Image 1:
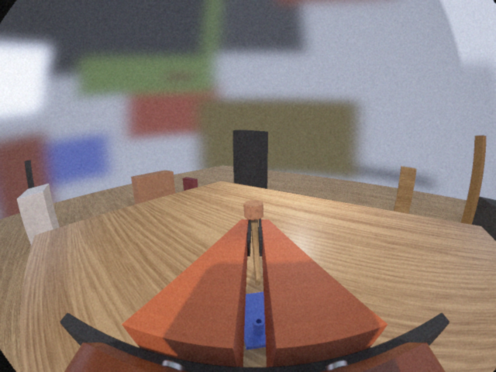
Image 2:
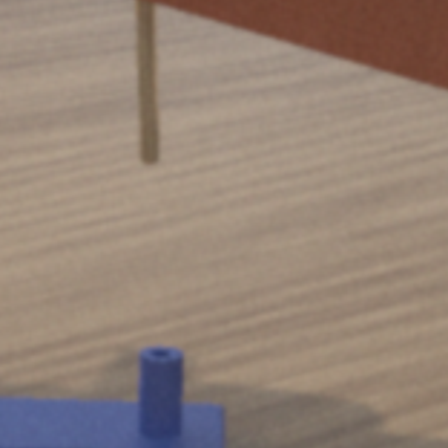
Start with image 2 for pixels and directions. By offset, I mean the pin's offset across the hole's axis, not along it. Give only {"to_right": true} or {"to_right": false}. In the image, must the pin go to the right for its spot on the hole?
{"to_right": true}

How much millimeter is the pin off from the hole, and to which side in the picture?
3.7 mm to the left

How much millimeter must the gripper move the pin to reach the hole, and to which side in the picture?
3.7 mm to the right

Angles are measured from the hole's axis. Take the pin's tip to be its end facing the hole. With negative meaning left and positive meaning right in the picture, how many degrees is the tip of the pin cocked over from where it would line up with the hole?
3°

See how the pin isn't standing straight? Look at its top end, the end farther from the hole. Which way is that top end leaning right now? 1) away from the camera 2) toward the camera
2

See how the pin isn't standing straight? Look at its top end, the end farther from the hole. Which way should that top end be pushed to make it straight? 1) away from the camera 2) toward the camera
1

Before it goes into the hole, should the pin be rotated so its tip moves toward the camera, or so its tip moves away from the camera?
It should be rotated so its tip moves toward the camera.
